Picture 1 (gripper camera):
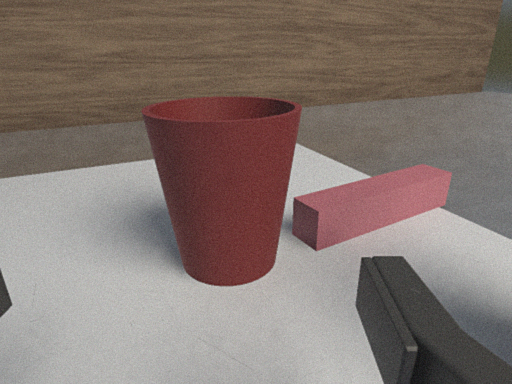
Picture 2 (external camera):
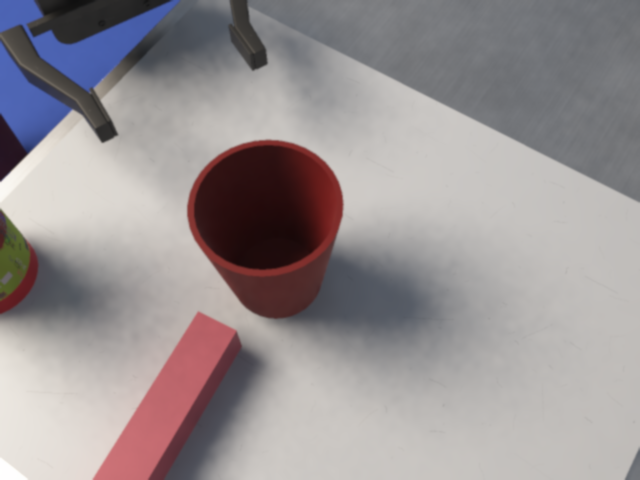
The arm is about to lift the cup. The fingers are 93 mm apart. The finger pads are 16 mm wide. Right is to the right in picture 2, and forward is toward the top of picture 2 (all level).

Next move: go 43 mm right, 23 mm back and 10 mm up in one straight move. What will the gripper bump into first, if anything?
Nothing
